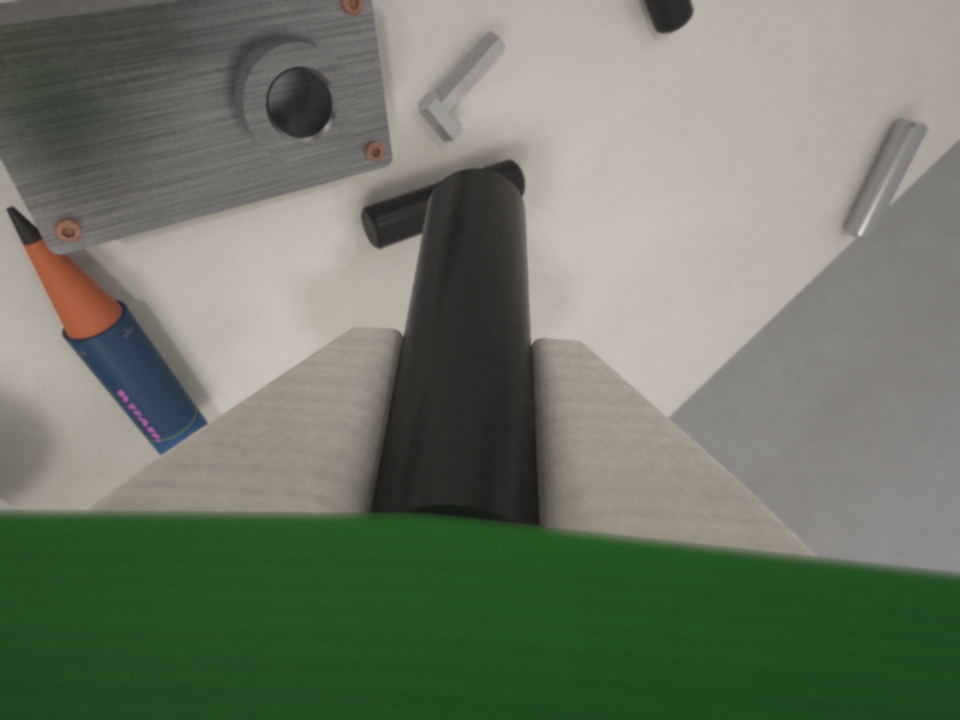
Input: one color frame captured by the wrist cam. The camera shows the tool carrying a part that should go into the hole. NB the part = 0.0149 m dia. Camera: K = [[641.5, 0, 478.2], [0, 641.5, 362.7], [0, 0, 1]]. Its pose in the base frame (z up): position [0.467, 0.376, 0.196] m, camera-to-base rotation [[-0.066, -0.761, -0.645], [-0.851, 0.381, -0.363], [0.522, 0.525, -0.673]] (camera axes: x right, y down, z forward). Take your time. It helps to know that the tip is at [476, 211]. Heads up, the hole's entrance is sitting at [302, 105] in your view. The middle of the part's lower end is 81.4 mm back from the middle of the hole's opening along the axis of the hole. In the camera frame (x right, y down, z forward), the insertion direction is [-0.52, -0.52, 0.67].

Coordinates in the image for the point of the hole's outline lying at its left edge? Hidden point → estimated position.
[270, 110]

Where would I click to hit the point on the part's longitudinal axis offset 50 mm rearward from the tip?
[458, 474]

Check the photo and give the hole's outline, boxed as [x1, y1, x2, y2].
[269, 70, 333, 138]

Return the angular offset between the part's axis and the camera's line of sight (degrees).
29°

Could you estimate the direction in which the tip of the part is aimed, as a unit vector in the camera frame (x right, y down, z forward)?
[0.03, -0.67, 0.74]

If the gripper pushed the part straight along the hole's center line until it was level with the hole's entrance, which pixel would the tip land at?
[298, 85]

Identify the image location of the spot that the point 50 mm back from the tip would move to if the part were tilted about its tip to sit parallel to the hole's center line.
[737, 394]

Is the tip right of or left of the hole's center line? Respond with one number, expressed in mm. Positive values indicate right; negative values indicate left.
-0.2

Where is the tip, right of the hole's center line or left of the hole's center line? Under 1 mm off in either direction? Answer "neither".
neither

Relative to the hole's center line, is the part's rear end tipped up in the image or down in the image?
down

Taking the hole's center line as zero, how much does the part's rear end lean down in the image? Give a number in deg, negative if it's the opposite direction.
+4

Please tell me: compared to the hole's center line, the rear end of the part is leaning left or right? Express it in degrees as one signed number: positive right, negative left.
-33

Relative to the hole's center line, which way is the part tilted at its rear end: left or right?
left

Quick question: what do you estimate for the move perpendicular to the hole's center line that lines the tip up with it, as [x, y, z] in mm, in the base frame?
[-4.6, 0.1, 0.0]

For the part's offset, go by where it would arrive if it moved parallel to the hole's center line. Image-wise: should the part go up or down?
Down

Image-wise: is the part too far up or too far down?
Too far up

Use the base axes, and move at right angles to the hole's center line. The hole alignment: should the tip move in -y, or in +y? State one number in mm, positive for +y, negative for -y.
+0.1

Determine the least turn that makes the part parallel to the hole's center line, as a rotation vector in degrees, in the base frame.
[33, 2, 0]
